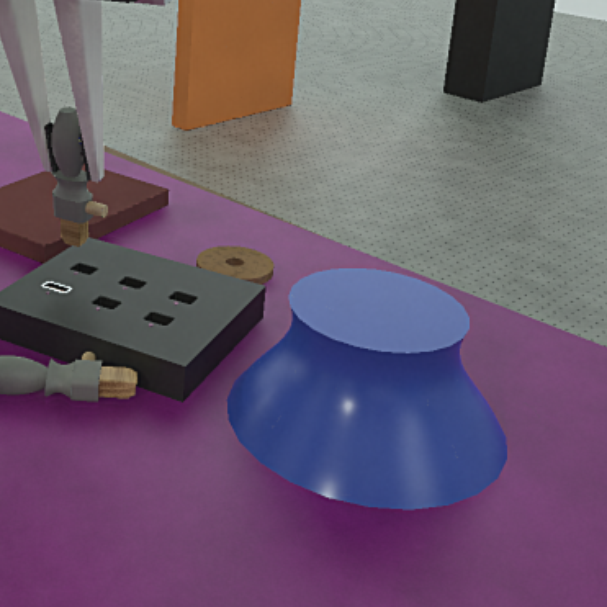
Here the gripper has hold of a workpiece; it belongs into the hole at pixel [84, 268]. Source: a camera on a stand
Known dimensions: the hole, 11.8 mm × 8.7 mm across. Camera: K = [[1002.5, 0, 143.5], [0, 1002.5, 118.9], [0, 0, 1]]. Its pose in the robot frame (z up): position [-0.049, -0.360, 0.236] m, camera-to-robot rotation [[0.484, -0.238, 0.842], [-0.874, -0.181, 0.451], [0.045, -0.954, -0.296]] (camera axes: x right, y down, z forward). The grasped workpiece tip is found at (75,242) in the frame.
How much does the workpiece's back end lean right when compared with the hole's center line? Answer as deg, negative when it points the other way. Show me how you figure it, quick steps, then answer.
Tip at (75,242)
50 mm back along its center line: (69,148)
If it were straight, that would be at (77,144)
The difference has a component of 8.1 px left
At about 2.16 px/mm, that's 8.1 / 2.16 = 3.7 mm
Its back end leans asin(3.7 / 50) = 4° that way, so its tip points right
Answer: -4
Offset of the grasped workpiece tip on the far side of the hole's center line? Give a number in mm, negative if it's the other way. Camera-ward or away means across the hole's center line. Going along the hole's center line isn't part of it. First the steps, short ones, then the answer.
Tip at (75,242), hole at (84,268)
Gap along the axis ≈ 18.1 mm
Pushed straight in, it lands at (74,276)
Its miss has a component of 8.2 px closer to the camera
Scale that way ≈ 0.9 px/mm
Offset = 8.2 / 0.9 = 9.1 mm
Answer: -9.1
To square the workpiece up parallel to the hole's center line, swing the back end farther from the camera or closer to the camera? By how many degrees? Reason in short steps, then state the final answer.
If it were straight, the workpiece would be seen about 66° from end-on
It's seen about 60° from end-on
Its back end leans 66 - 60 = 6° closer to the camera, so its tip points farther from the camera
Answer: Farther, 6°
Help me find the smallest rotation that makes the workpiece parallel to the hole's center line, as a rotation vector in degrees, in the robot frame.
[1, 7, 0]
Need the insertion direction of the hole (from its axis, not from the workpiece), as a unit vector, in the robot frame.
[0.00, 0.00, -1.00]
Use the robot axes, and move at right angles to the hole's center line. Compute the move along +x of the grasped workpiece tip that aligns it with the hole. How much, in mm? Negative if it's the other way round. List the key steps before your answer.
Move right ≈ 4.7 mm, along [0.53, -0.85, 0.00]
Move farther from the camera ≈ 9.1 mm, along [0.85, 0.53, 0.00]
x: 4.7 × 0.53 + 9.1 × 0.85 = 10.2 mm
Answer: +10.2
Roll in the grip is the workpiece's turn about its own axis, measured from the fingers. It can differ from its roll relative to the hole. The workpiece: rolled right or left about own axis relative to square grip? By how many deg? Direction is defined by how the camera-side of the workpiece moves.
Can't tell exactly from this view: probably between 22° left and 10° right. I'd look again from closer, or from another side.
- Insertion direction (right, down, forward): [-0.04, 0.95, 0.30]
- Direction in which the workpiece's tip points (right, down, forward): [0.03, 0.92, 0.39]
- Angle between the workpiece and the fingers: 7°
